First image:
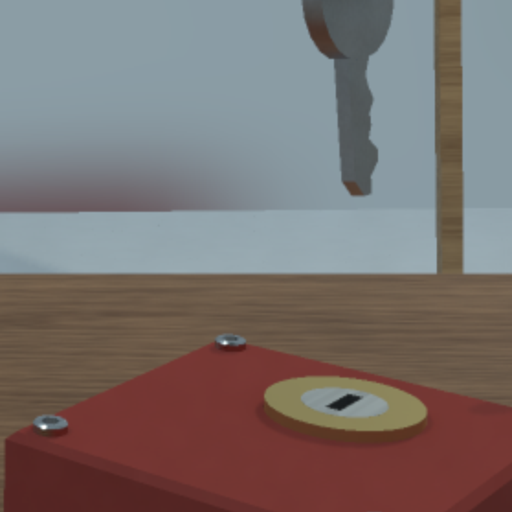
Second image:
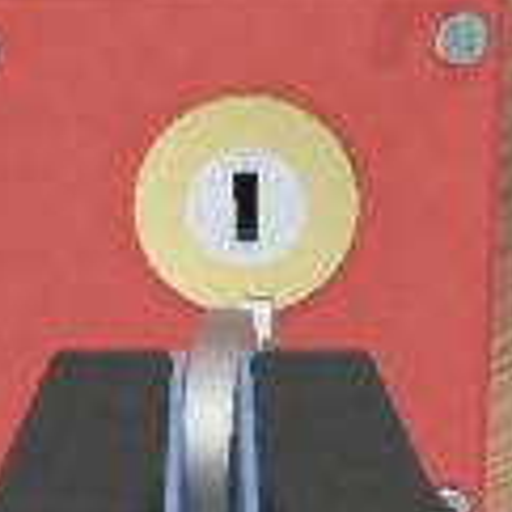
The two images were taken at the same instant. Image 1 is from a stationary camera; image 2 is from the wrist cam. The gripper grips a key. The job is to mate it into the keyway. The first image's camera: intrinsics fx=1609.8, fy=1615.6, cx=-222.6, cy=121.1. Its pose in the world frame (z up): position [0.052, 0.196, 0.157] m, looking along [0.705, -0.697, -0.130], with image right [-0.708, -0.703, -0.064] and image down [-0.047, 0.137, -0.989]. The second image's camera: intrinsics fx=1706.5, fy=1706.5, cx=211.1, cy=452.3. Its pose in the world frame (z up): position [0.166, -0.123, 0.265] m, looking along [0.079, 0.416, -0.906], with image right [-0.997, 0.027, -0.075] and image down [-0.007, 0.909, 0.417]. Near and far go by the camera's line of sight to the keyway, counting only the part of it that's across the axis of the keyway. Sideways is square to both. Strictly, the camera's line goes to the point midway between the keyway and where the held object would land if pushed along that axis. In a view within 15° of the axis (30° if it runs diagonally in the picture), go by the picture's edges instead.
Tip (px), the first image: x=361, y=194
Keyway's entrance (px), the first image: x=344, y=402
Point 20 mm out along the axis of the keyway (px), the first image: x=350, y=292
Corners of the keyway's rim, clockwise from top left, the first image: x=324, y=407, x=348, y=393, x=363, y=397, x=340, y=411
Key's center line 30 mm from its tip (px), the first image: x=350, y=18
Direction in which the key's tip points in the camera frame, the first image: [0.10, 0.99, 0.10]
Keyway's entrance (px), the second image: x=245, y=208
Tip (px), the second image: x=264, y=317
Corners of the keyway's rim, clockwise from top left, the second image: x=233, y=171, x=257, y=171, x=258, y=243, x=234, y=244
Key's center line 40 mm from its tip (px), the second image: x=217, y=490
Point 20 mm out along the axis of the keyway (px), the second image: x=249, y=260
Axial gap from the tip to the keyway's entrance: 37.5 mm
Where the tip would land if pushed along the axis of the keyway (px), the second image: x=255, y=210
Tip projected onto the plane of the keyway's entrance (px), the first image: x=349, y=404
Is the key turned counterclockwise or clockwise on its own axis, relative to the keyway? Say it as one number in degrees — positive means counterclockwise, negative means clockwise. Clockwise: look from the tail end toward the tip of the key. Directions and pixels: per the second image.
-1.5
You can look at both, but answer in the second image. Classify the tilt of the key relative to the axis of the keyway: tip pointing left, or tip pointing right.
Right
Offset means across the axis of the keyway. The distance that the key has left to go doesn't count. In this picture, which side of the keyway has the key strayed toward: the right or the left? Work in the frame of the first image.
It has strayed toward the right.
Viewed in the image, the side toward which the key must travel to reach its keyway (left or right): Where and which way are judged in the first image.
Left
